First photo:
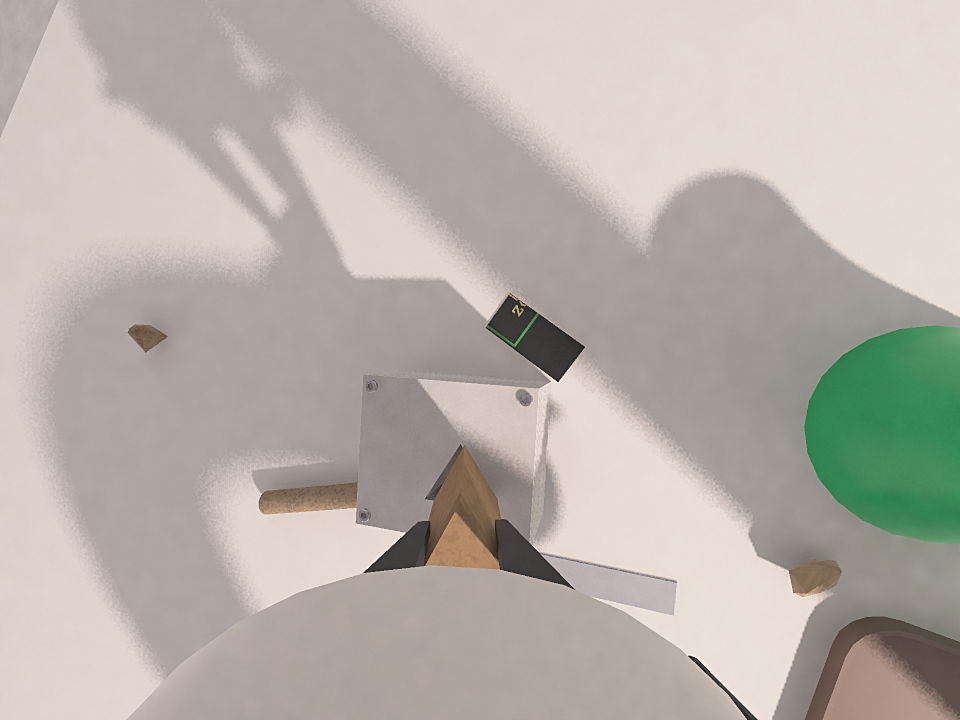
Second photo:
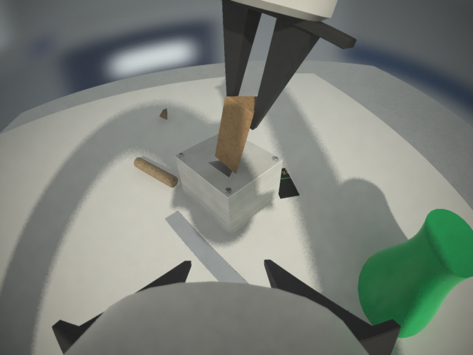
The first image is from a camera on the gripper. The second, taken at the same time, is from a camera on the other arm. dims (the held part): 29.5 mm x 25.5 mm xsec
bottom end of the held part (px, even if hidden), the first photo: [465, 480]
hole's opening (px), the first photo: [458, 484]
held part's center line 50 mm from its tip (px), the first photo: [462, 522]
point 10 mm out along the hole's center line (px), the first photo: [451, 490]
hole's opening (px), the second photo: [225, 165]
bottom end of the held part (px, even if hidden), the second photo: [231, 161]
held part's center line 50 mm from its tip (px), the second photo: [240, 123]
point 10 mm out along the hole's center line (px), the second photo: [224, 157]
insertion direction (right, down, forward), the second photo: [0.03, 0.75, 0.66]
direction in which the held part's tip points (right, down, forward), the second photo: [-0.18, 0.60, 0.78]
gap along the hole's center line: 0.005 m
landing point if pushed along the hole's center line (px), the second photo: [231, 165]
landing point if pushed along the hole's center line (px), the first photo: [468, 477]

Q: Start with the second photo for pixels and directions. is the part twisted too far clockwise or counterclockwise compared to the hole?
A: counterclockwise

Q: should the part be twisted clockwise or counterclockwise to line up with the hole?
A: clockwise

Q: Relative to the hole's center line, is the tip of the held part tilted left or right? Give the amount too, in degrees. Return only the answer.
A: left, 11.4°

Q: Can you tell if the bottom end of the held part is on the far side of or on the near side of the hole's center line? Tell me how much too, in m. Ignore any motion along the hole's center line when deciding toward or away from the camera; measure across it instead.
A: near side, 0.001 m

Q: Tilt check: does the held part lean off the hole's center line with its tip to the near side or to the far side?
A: far side

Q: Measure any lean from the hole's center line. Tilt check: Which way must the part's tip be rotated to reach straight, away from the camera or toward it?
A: The tip must be rotated 11.9° toward the camera.

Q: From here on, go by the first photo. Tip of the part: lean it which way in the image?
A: Right
